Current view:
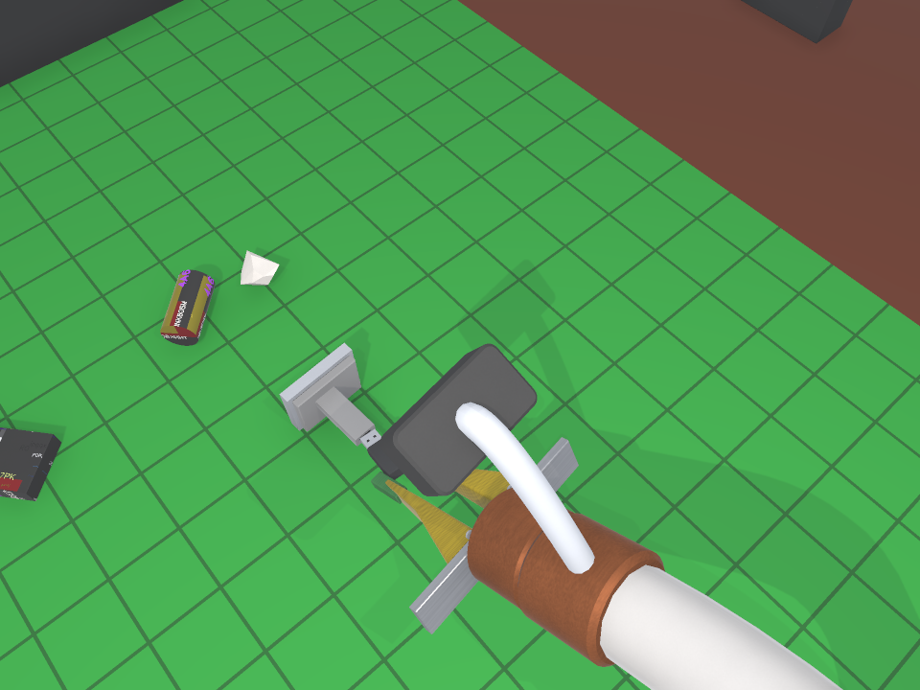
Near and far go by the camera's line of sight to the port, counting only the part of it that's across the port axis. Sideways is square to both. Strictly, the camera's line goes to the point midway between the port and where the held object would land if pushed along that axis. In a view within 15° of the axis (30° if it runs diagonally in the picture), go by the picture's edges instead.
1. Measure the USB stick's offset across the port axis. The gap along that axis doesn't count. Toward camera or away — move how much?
4 mm away from the camera.

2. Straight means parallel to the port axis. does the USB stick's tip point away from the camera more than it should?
yes

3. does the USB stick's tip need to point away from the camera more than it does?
no

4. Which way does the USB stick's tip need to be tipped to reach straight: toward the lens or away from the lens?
Toward the lens, by 17°.
